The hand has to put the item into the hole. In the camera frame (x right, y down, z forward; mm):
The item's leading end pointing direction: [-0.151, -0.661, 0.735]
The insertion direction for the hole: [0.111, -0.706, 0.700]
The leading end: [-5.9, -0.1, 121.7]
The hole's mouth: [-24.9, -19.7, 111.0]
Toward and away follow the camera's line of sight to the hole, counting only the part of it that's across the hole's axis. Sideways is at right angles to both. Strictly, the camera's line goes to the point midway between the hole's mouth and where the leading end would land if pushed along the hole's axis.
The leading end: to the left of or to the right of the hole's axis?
right
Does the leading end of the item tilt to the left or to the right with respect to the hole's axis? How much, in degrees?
left, 13°
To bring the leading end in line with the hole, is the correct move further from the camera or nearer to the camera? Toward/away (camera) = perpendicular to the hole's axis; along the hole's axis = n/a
nearer
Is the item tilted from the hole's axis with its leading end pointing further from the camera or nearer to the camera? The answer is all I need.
further
